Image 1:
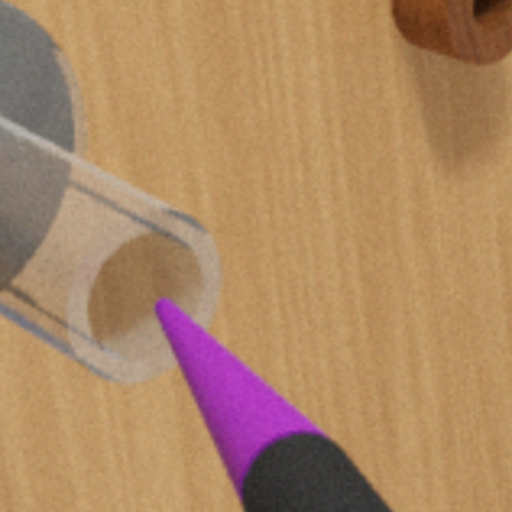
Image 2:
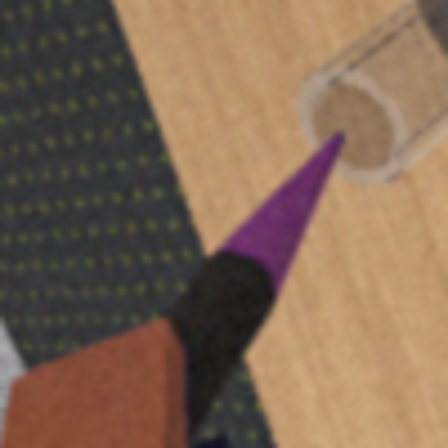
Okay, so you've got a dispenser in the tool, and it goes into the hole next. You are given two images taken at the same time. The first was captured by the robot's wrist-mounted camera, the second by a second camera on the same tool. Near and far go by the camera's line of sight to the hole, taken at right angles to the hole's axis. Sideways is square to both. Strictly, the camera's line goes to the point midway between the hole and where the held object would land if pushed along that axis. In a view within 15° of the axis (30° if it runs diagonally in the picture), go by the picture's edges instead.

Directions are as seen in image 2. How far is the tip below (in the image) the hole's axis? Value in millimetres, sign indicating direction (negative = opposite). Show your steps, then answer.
Tip at (338, 137), hole at (351, 126)
Gap along the axis ≈ 3.4 mm
Pushed straight in, it lands at (352, 126)
Its miss has a component of 0.4 px down in the image
Scale that way ≈ 7.28 px/mm
Offset = 0.4 / 7.28 = 0.1 mm
Answer: 0.1
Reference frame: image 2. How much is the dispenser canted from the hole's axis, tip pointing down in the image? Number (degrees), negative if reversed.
-9
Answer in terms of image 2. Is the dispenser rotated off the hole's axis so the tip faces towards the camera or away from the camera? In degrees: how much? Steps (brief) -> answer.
If it were straight, the dispenser would be seen about 46° from end-on
It's seen about 33° from end-on
Its back end leans 46 - 33 = 13° towards the camera, so its tip points away from the camera
Answer: 13 degrees away
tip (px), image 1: (163, 307)
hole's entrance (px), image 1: (145, 296)
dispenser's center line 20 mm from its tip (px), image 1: (226, 391)
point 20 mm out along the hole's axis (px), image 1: (262, 363)
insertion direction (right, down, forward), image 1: [-0.64, -0.31, 0.70]
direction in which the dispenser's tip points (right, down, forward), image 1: [-0.39, -0.38, 0.84]
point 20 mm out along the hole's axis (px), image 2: (266, 195)
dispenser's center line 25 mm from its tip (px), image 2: (277, 228)
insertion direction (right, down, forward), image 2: [0.64, -0.45, 0.63]
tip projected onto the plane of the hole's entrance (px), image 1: (145, 296)
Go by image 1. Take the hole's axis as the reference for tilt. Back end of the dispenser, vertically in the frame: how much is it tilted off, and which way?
11°, down
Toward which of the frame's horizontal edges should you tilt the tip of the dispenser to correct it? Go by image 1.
Toward the bottom edge
